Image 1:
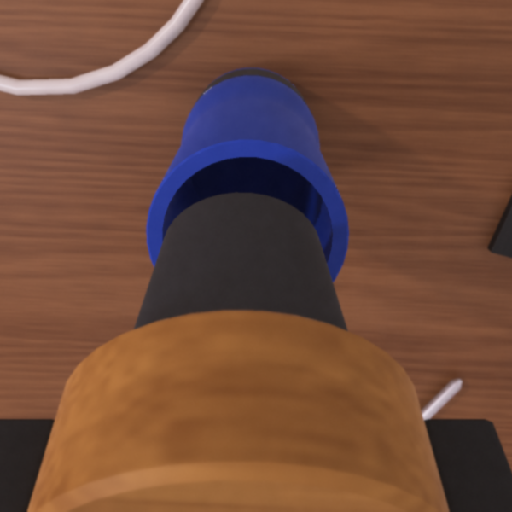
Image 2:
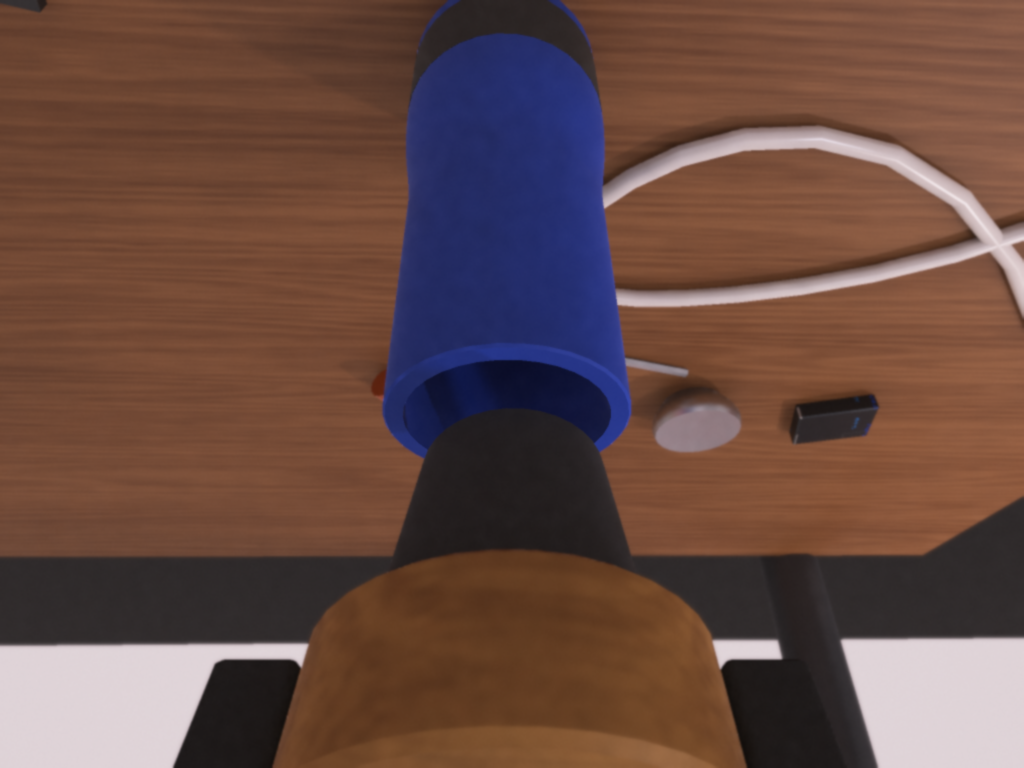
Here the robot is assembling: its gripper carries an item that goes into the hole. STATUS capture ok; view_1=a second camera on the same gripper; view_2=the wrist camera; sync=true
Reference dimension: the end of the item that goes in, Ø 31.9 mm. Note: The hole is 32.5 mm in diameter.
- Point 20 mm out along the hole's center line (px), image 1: (245,292)

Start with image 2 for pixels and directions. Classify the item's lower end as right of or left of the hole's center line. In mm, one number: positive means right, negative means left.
0.8

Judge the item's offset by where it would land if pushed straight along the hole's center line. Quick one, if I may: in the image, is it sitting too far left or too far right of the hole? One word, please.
right
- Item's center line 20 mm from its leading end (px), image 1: (240,353)
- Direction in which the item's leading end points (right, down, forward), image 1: [0.00, -0.61, 0.80]

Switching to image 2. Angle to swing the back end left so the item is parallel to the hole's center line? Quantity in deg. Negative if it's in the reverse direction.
-1

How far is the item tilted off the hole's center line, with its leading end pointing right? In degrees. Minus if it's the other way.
1
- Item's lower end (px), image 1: (241,254)
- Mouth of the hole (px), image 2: (507,421)
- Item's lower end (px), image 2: (513,478)

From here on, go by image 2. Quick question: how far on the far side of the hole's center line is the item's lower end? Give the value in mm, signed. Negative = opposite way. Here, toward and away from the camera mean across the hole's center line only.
1.2
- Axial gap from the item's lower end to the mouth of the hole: 9.3 mm

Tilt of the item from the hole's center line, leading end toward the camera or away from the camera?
Away

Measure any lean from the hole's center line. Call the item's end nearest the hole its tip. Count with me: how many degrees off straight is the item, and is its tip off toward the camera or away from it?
19 degrees, away from the camera.
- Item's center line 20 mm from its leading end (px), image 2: (512,594)
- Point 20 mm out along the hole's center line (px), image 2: (508,544)
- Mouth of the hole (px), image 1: (247,238)
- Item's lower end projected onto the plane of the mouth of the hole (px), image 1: (242,233)
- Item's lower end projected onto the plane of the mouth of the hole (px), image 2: (512,425)

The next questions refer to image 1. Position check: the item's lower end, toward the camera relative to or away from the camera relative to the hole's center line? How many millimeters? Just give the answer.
Toward, 1.2 mm

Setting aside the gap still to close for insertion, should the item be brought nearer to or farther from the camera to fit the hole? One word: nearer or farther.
farther
